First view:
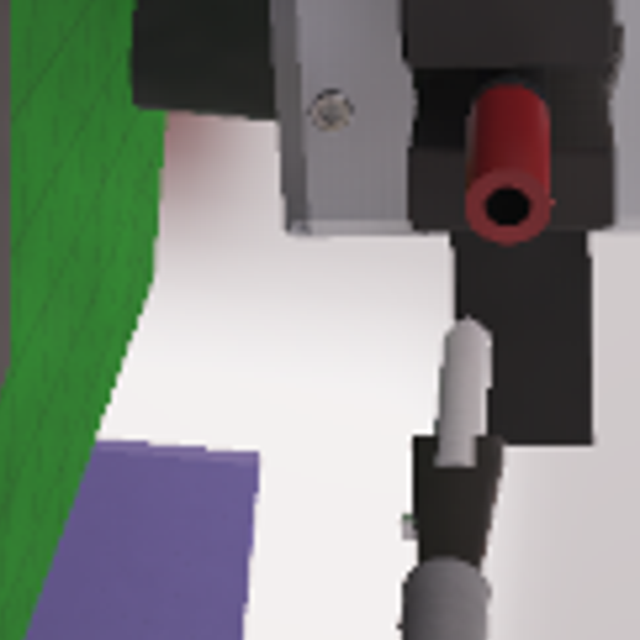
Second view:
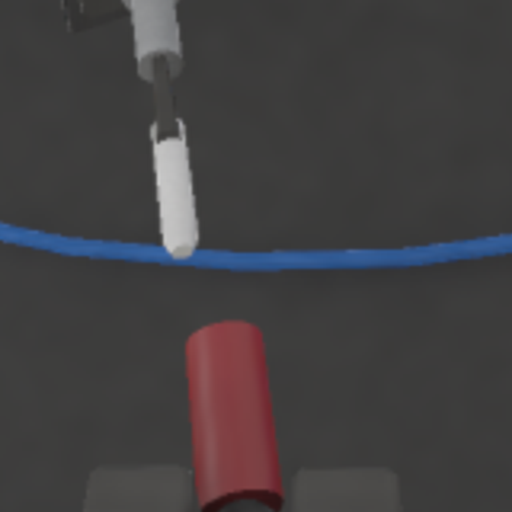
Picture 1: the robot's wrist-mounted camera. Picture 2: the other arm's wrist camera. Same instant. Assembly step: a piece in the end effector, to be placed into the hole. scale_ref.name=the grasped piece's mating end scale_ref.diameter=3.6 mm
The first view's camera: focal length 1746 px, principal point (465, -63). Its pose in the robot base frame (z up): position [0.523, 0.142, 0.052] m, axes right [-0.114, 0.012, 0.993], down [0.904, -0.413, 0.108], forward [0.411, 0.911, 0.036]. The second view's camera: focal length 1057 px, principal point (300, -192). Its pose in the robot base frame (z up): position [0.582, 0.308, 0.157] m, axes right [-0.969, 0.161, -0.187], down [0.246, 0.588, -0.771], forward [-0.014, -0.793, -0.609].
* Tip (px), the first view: (467, 330)
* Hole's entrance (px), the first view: (507, 206)
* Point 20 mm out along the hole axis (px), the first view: (505, 365)
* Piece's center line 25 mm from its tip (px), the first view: (446, 591)
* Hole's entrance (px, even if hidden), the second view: (224, 342)
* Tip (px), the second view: (182, 251)
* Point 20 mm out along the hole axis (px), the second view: (205, 157)
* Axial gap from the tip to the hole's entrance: 11.5 mm
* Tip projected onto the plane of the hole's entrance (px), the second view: (190, 365)
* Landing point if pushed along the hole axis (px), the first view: (471, 242)

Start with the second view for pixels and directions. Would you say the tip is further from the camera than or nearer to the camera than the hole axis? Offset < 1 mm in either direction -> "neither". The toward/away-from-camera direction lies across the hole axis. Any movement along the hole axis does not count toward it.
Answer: Further

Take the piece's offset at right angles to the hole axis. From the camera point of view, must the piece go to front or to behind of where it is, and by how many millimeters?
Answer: To front, 3.1 mm

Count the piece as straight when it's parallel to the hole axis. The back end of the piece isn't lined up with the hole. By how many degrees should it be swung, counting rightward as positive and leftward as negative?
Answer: +2°

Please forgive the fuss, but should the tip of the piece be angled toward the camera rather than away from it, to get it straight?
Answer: No

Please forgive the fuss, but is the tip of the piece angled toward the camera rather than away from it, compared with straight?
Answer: Yes

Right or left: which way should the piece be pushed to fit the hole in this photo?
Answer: It should be pushed to the right.

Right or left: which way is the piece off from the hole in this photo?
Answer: It's off to the left.
